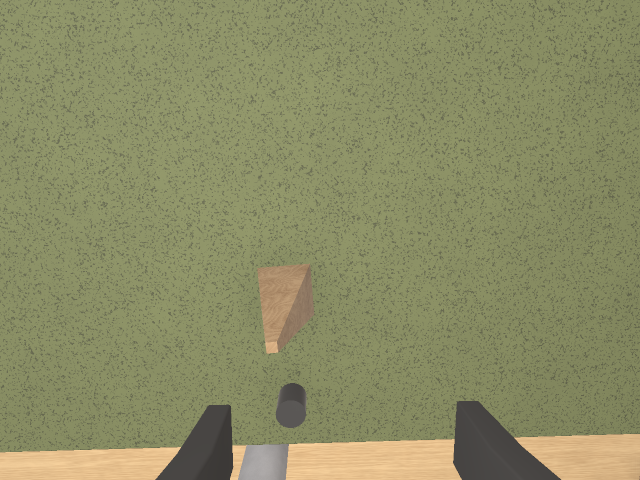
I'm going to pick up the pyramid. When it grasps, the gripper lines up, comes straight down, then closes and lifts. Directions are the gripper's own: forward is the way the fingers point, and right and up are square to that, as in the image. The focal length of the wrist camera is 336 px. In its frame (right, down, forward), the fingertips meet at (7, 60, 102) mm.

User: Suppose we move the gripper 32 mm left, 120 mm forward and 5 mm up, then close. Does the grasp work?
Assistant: No.
